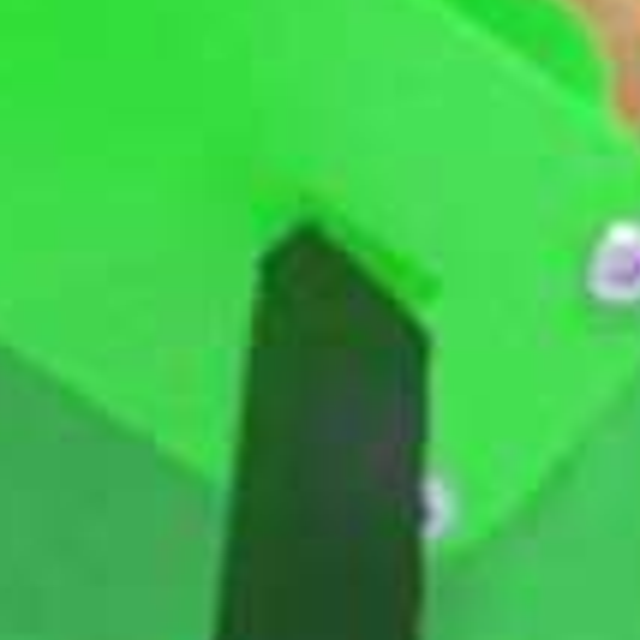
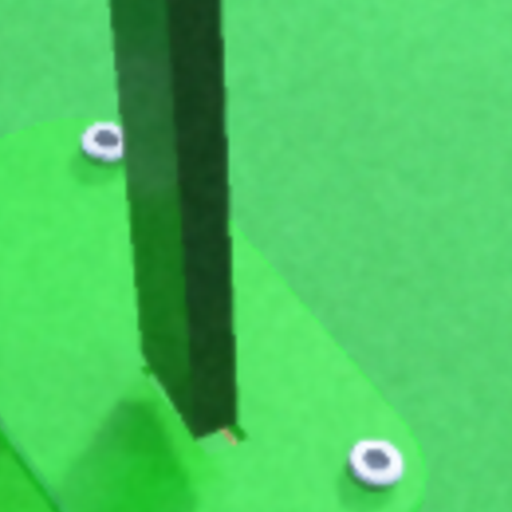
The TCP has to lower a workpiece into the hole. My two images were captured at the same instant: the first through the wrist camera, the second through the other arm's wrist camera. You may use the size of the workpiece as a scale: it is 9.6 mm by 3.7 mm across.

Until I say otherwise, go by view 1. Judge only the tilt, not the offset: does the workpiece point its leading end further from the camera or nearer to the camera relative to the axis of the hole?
nearer

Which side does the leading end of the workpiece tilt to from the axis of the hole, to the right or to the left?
right

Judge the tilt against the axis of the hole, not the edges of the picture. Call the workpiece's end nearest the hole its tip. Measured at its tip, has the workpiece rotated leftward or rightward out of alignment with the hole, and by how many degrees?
Rightward, 12°

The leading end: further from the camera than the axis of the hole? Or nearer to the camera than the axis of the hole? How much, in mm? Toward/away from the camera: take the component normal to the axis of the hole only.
further, 0.5 mm

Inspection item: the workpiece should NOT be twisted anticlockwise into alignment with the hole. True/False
False

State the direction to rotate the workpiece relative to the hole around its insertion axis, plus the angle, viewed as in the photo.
counterclockwise, 8°
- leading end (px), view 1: (346, 294)
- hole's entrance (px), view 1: (351, 263)
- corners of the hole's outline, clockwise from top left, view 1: (303, 187), (444, 284), (398, 338), (257, 242)
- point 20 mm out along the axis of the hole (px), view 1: (408, 438)
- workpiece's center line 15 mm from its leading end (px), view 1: (333, 456)
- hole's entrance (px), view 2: (194, 402)
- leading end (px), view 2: (189, 388)
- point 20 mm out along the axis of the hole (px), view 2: (239, 227)
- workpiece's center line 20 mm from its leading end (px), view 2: (177, 217)
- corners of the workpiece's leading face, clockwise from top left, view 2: (140, 354), (183, 336), (238, 422), (194, 441)
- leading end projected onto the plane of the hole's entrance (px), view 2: (184, 406)
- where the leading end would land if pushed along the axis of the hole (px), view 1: (340, 275)

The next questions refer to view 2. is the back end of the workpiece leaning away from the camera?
no

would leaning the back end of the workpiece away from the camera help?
yes
